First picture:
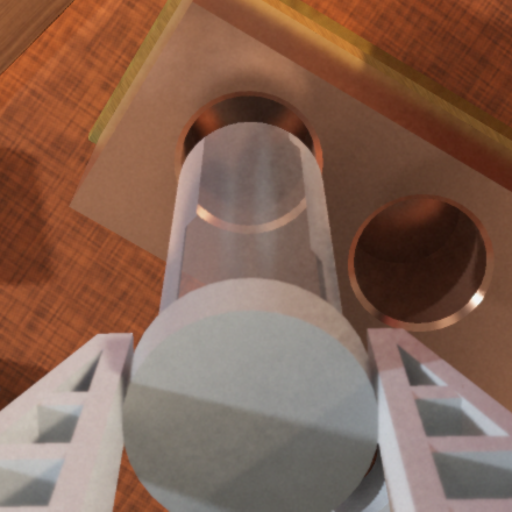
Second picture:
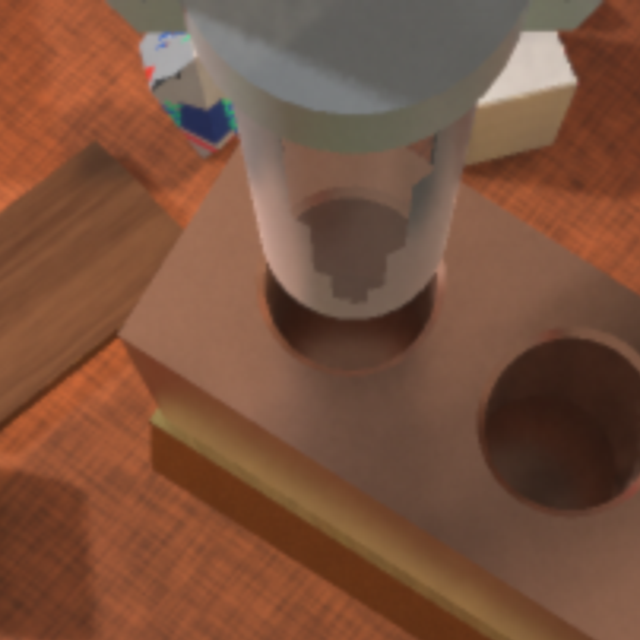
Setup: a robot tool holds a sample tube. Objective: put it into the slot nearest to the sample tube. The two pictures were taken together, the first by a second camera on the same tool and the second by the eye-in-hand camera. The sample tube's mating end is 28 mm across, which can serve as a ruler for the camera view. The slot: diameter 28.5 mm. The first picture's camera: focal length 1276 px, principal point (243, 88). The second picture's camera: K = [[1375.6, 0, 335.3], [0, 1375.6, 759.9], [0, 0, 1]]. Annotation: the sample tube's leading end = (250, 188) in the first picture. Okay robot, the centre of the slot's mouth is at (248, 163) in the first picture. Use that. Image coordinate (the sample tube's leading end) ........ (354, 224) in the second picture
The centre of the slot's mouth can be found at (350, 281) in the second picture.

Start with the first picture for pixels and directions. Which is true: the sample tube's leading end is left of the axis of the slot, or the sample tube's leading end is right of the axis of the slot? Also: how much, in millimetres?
right, 0.5 mm
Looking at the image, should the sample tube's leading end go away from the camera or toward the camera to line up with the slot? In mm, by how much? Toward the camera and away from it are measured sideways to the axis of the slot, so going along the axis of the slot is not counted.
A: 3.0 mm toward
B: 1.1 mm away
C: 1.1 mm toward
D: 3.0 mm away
B
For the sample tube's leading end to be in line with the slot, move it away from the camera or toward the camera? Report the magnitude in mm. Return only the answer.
away, 1.1 mm
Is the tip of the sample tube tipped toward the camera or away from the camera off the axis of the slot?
toward
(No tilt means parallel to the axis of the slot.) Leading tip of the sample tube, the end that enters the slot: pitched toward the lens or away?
Toward the lens
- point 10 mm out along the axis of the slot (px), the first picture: (248, 177)
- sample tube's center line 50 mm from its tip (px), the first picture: (250, 307)
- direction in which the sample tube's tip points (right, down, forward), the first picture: [0.01, -0.29, 0.96]
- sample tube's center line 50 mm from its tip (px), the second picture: (354, 82)
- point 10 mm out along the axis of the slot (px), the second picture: (350, 259)
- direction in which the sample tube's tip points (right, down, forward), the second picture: [0.01, -0.07, 1.00]
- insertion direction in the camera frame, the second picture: [0.01, 0.00, 1.00]
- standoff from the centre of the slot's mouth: 21.0 mm
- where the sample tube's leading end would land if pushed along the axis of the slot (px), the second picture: (353, 274)
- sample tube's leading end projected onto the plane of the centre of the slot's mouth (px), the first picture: (251, 158)
